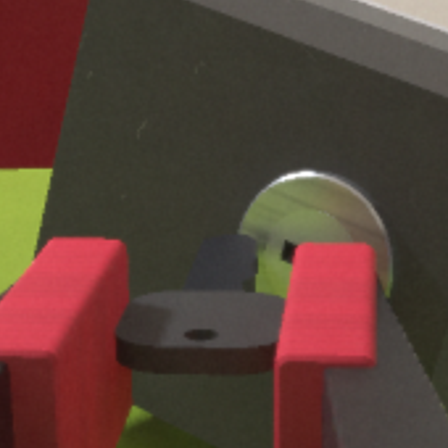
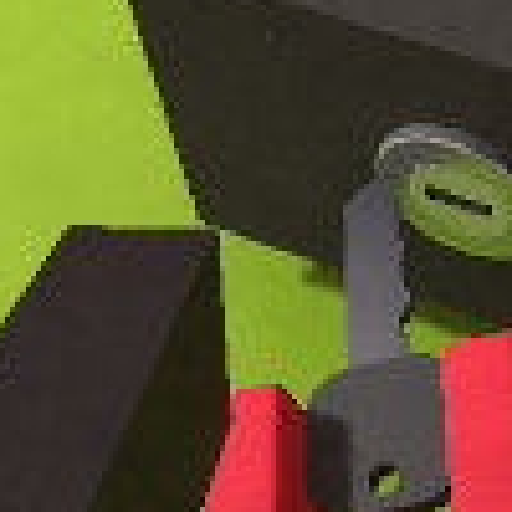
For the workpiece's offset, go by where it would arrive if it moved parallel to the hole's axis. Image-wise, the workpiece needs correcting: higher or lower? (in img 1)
Lower

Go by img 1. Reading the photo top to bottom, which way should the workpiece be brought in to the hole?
Toward the bottom

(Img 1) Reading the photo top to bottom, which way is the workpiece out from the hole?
Toward the top

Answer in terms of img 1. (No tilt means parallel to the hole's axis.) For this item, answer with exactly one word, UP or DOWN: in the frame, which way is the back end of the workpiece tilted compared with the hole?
DOWN

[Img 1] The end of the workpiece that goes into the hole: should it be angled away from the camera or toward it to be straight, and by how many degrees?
Toward the camera, 23°

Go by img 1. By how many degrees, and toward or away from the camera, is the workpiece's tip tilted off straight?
23 degrees, away from the camera.

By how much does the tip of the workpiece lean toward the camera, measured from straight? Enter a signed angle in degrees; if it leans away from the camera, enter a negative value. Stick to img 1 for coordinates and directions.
-23°

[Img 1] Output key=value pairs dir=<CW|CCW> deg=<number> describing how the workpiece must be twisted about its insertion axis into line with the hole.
dir=CW deg=15

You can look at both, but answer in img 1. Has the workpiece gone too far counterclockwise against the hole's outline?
Yes

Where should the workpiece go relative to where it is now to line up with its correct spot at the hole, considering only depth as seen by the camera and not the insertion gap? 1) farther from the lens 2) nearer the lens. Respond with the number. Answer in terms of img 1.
2

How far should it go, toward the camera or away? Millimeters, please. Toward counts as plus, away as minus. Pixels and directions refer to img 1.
+10.3 mm

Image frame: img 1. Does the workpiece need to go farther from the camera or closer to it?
Closer to the camera, by 10.3 mm.
